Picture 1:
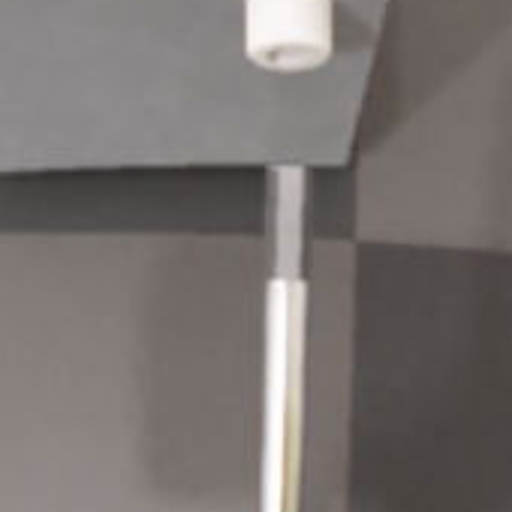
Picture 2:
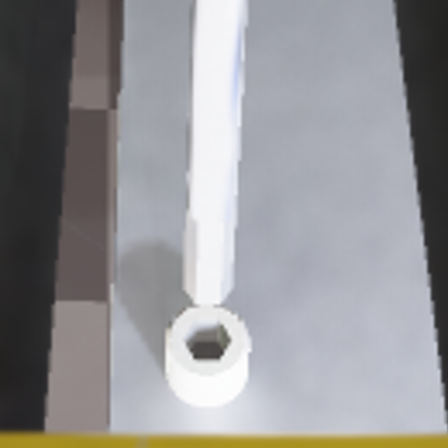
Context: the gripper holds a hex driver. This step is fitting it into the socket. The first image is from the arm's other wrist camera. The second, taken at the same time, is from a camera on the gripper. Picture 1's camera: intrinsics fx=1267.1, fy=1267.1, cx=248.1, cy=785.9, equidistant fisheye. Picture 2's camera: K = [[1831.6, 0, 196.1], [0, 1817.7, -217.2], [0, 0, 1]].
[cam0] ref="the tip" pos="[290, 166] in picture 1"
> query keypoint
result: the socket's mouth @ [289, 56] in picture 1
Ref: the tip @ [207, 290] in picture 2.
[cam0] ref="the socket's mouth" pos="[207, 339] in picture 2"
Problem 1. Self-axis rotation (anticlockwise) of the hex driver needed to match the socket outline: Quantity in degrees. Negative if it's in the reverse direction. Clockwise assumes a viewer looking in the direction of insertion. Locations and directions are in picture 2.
0
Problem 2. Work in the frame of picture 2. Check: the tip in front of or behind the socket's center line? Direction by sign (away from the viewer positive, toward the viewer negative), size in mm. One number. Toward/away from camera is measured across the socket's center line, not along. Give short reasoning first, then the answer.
Picture 2: tip at [207, 290], socket at [207, 339]
Picture 1: tip at [290, 166], socket at [289, 56]
Let g be the gap along the axis, d the offset away from picture 2's camera, and s the offset to the right in picture 2
s ≈ 0.0 mm
In picture 2 it looks 4.0 mm out along the axis: 0.41 g + 0.91 d = 4.0
In picture 1 it looks 9.7 mm out along the axis: 0.92 g + 0.4 d - 0.02 s = 9.7
Solving: g = 10.7 mm, d = -0.4 mm
So: -0.4
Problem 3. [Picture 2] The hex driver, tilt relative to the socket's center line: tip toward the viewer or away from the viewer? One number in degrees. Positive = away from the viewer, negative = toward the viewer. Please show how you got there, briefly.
Tip at [207, 290]
30 mm back along its center line: [218, 15]
If it were straight, that would be at [209, 100]
The difference has a component of 92.5 px away from the viewer
At about 11.76 px/mm, that's 92.5 / 11.76 = 7.9 mm
Its tail end leans asin(7.9 / 30) = 15° that way, so its tip points toward the viewer
So: -15
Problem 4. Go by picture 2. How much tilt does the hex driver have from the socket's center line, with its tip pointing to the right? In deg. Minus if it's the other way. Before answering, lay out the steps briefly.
Tip at [207, 290]
30 mm back along its center line: [218, 15]
If it were straight, that would be at [209, 100]
The difference has a component of 8.3 px to the right
At about 13.91 px/mm, that's 8.3 / 13.91 = 0.6 mm
Its tail end leans asin(0.6 / 30) = 1° that way, so its tip points to the left
So: -1
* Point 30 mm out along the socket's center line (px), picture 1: [290, 383]
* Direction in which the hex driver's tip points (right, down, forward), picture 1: [0.02, -0.91, -0.42]
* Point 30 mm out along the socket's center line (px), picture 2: [209, 170]
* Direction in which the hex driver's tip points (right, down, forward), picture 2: [-0.02, 0.83, 0.55]
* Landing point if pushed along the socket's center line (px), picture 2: [207, 345]
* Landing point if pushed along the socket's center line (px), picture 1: [289, 54]
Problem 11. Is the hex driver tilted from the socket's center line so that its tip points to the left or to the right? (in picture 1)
Right
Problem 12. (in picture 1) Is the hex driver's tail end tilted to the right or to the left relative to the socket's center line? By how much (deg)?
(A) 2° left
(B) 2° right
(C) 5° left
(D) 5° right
A
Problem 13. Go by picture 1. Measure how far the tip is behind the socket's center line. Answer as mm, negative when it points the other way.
-0.5
